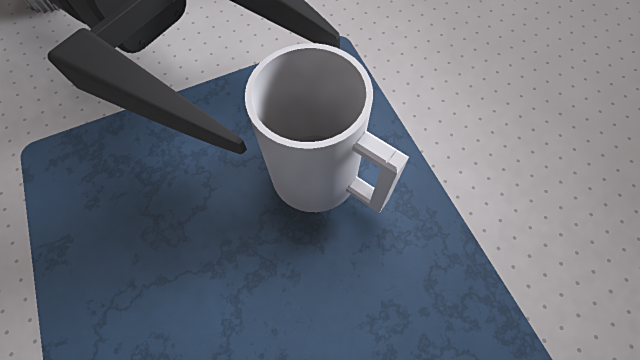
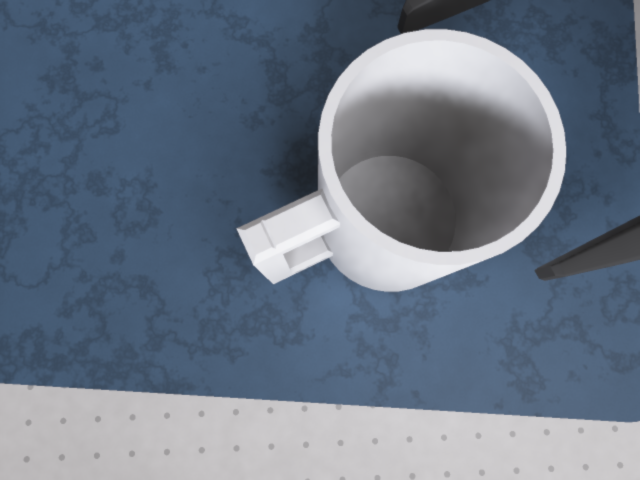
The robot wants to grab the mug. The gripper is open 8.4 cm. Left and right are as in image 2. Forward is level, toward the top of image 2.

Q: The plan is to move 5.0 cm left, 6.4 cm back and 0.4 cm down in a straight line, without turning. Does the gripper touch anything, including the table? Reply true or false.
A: true
